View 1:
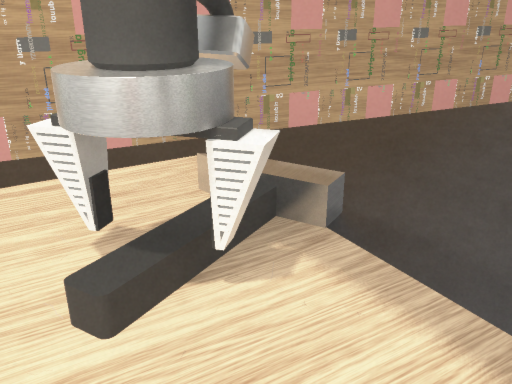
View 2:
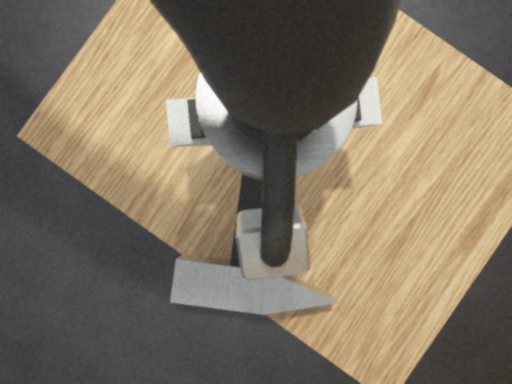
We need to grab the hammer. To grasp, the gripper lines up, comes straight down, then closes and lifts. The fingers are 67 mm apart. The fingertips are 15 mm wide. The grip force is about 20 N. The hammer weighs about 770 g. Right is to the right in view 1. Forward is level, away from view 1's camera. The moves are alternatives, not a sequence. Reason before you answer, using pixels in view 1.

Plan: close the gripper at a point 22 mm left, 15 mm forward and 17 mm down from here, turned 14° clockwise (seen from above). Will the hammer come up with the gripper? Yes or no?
Open fingertips: (89, 235) and (173, 263)
Their height above the table: 8 mm
Way in: a finger hits the hammer at (180, 236).
Answer: No

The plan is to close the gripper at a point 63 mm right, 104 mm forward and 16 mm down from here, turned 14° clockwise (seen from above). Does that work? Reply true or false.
Open fingertips: (232, 183) and (309, 199)
Their height above the table: 10 mm
Way in: a finger hits the hammer at (308, 175).
Answer: false

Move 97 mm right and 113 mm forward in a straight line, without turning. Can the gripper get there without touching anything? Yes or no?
Path of the gripper's tip: (159, 233) to (314, 167)
Height above the table: 26 mm to 26 mm
After 86 mm, a finger hits the hammer at (325, 185).
Answer: No

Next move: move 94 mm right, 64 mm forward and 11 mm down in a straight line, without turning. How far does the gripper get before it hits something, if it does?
Path of the gripper's tip: (159, 233) to (317, 205)
Height above the table: 26 mm to 15 mm
After 47 mm, a finger hits the hammer at (177, 215).
Answer: About 47 mm
